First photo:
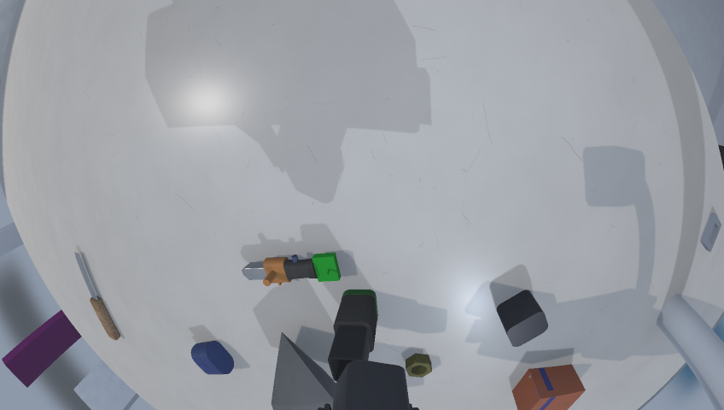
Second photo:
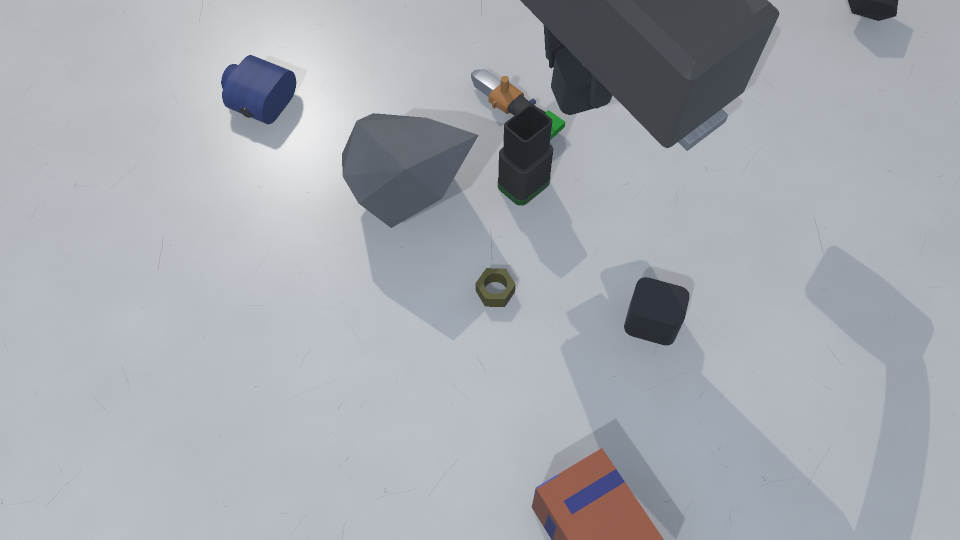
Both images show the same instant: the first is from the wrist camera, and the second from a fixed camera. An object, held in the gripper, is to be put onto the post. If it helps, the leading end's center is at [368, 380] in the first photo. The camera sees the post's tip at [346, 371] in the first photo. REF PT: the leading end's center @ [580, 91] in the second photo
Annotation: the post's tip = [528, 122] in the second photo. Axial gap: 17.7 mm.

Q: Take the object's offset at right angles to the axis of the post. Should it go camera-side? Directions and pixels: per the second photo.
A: Yes.
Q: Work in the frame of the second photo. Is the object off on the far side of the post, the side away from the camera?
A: Yes
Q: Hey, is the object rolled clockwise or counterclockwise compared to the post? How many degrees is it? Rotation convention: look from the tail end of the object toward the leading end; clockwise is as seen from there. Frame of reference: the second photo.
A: Clockwise, 25.1°
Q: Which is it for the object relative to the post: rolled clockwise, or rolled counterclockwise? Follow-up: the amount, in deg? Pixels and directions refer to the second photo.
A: Clockwise, 25.1°
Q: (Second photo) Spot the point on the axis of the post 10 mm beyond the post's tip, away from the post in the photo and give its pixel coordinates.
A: [529, 108]
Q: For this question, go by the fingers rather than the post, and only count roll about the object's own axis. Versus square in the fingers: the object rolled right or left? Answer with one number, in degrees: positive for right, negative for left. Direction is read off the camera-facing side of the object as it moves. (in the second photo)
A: -19.7
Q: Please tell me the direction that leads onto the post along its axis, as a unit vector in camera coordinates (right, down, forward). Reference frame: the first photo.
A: [0.12, -0.30, 0.95]
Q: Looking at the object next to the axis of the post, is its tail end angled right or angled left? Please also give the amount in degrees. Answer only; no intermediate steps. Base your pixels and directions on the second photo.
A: Right, 1.9°
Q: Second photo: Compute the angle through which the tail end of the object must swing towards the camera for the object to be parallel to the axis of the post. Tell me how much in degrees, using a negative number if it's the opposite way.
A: -8.0
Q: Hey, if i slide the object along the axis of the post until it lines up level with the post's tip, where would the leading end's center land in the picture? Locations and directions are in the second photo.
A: [577, 117]
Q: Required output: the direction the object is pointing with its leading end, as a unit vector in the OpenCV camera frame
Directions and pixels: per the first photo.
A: [0.00, -0.37, 0.93]
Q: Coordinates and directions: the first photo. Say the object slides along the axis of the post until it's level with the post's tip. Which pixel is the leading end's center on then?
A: [373, 344]
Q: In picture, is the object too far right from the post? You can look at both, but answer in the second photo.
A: Yes
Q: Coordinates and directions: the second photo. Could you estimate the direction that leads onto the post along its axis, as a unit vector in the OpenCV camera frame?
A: [0.00, 0.48, 0.88]
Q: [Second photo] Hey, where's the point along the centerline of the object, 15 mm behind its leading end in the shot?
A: [585, 72]
